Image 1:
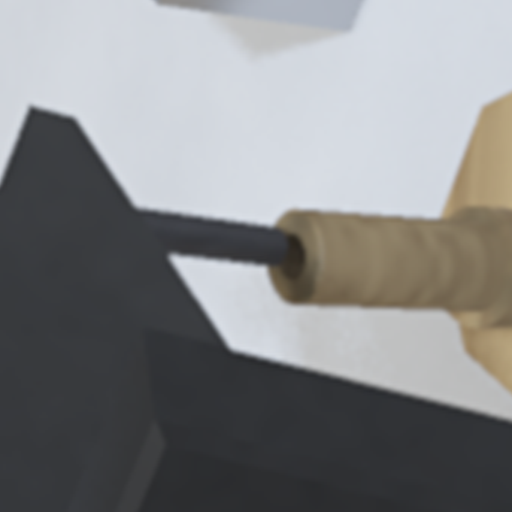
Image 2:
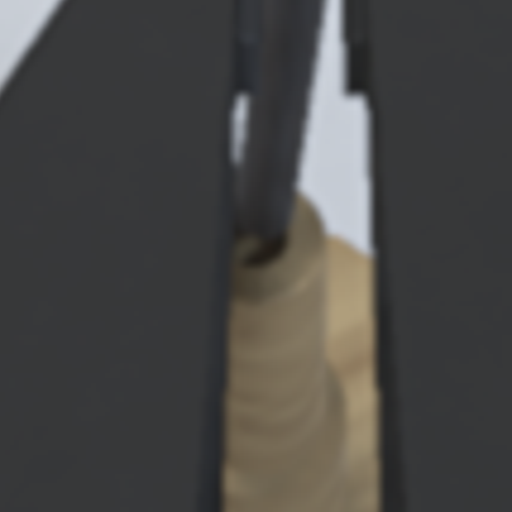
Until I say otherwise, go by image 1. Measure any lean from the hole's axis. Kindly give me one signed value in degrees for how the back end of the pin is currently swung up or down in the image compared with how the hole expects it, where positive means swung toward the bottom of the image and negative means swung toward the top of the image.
-3.2°
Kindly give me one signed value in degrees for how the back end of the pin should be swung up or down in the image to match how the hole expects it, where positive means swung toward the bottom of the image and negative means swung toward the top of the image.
+3.2°
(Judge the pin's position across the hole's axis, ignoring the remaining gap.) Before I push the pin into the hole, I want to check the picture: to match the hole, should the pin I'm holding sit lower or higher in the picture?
lower
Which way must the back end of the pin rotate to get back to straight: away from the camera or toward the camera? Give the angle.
Away from the camera, 4.0°
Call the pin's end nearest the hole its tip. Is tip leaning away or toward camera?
away
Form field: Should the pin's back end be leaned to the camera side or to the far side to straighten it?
The back end should be leaned 4.0° to the far side.
